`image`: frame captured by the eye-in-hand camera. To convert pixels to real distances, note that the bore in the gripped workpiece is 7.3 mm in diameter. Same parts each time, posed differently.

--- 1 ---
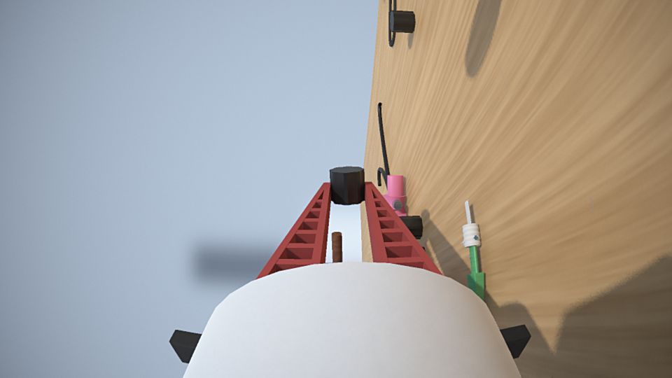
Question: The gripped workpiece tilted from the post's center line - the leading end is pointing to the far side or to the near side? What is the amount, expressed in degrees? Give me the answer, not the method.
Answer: Near side, 1°

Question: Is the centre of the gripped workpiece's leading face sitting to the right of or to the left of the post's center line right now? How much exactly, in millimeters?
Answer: Right, 7.8 mm

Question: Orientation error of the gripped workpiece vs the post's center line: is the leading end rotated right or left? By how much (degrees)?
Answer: Right, 1°

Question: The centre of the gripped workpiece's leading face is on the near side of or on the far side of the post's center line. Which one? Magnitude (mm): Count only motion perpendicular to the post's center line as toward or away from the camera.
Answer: Far side, 1.3 mm
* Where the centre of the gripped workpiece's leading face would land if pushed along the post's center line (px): (348, 232)
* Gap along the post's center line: 22.1 mm

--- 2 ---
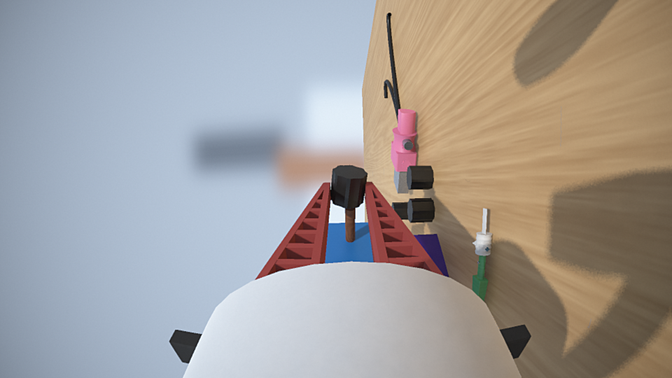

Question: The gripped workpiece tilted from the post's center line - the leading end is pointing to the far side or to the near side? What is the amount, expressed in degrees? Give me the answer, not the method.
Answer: Near side, 13°

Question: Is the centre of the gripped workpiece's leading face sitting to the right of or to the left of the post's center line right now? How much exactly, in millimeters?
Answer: Left, 2.2 mm

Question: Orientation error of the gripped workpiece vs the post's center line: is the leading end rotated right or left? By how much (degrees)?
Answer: Left, 7°

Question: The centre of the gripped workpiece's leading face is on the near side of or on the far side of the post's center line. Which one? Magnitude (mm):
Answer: 0.0 mm
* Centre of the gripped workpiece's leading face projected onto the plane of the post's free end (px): (346, 207)
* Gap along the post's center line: 6.0 mm

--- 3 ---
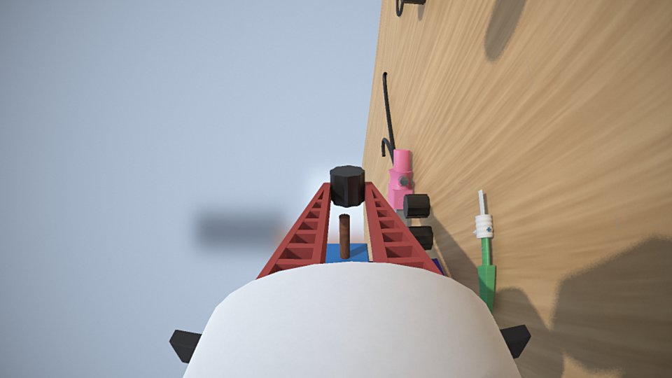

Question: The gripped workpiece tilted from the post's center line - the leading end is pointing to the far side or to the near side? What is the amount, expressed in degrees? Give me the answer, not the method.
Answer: 0°

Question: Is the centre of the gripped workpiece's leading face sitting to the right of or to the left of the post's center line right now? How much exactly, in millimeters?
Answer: Right, 2.4 mm

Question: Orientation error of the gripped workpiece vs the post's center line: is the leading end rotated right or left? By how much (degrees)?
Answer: 0°

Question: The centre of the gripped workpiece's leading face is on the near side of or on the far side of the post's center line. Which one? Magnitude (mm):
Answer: Far side, 3.9 mm
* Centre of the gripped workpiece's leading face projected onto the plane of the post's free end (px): (348, 213)
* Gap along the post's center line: 9.1 mm

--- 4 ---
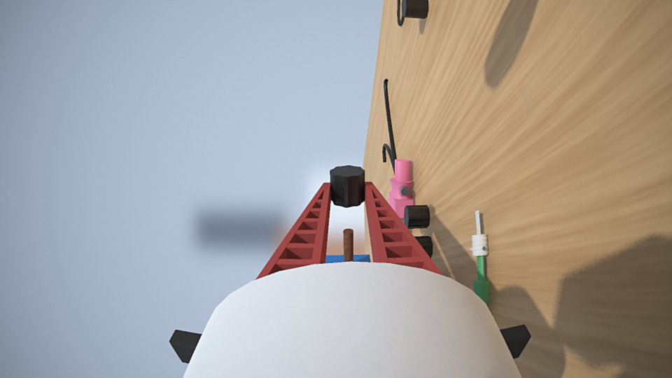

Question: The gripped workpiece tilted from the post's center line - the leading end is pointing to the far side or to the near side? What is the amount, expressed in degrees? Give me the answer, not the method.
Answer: 0°

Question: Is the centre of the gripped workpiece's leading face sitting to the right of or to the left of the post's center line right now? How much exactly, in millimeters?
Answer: 0.0 mm

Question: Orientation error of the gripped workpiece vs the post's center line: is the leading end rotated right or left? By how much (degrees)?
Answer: 0°

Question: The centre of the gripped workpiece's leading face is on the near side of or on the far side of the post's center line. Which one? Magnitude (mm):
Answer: 0.0 mm
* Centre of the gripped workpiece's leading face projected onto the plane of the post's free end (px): (348, 231)
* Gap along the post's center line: 22.5 mm

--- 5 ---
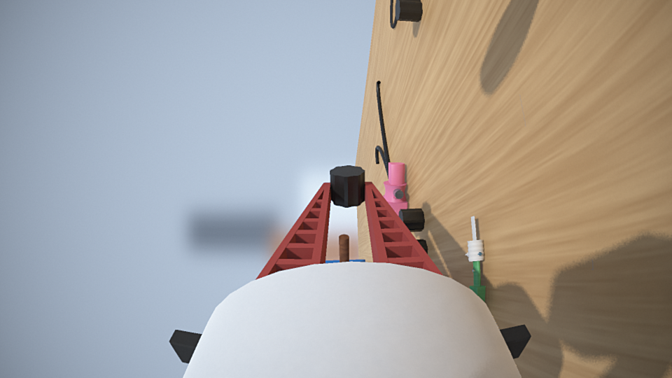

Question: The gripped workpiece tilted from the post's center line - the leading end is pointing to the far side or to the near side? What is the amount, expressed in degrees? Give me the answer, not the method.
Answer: 0°

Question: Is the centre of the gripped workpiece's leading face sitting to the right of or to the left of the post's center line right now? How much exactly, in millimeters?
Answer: Right, 3.0 mm

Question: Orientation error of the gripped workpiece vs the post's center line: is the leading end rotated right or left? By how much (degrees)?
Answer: 0°

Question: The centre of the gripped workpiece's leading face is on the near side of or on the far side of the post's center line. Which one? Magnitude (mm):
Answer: Far side, 1.8 mm
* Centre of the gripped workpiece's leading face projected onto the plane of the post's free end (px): (348, 235)
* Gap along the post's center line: 25.9 mm

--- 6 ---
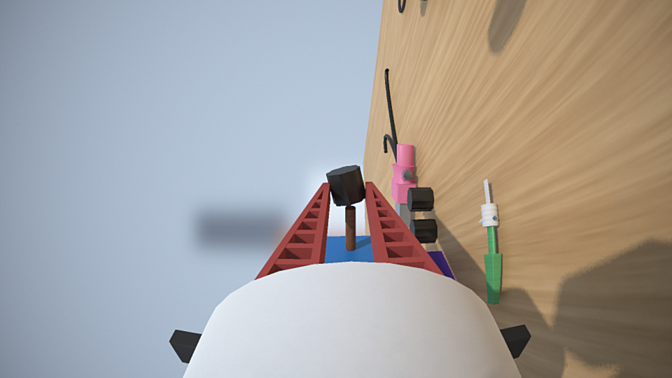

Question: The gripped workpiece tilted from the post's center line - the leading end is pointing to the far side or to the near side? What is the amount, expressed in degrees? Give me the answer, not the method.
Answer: Near side, 7°

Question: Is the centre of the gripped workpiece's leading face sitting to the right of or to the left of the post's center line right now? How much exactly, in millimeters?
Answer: 0.0 mm

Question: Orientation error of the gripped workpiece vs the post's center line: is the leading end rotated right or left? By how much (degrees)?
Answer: Right, 13°

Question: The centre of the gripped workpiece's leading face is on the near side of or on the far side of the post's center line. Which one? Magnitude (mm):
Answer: Near side, 0.1 mm
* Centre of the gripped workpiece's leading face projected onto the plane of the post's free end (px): (350, 207)
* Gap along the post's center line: 5.3 mm

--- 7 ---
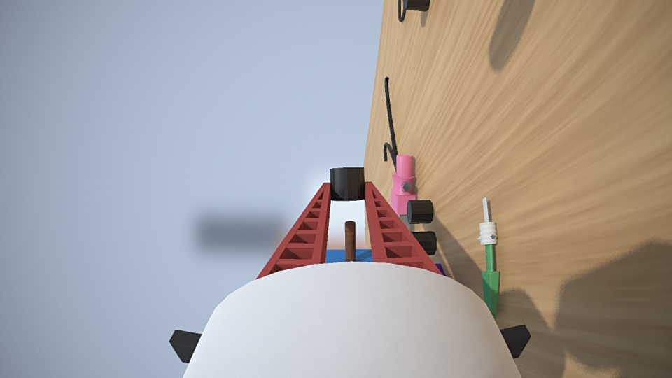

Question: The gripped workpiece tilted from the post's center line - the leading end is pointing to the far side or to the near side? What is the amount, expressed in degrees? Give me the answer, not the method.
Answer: Near side, 20°

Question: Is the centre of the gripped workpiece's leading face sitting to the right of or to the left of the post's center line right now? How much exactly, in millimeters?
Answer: Left, 1.1 mm

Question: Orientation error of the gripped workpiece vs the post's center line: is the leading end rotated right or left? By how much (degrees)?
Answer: Right, 1°

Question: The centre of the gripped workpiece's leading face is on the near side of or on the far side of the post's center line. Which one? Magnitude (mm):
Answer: Far side, 1.6 mm
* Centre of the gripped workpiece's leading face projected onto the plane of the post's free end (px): (348, 221)
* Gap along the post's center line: 15.4 mm

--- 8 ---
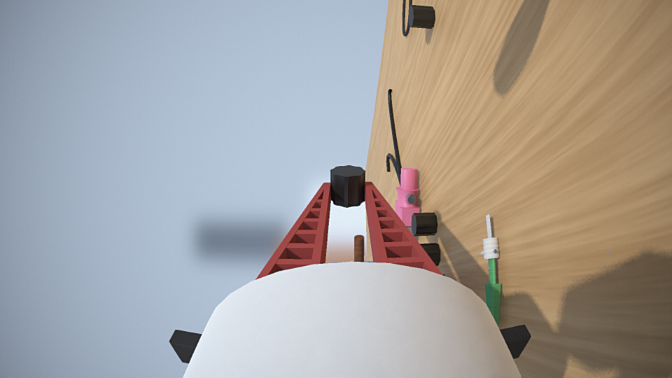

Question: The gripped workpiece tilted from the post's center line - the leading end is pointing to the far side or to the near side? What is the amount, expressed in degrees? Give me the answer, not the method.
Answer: Far side, 2°

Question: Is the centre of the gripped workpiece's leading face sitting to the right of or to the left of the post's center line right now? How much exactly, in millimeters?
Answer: Left, 7.4 mm

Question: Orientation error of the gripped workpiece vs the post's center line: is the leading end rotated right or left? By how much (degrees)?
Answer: Left, 1°
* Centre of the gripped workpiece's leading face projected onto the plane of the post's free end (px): (348, 237)
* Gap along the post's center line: 26.9 mm
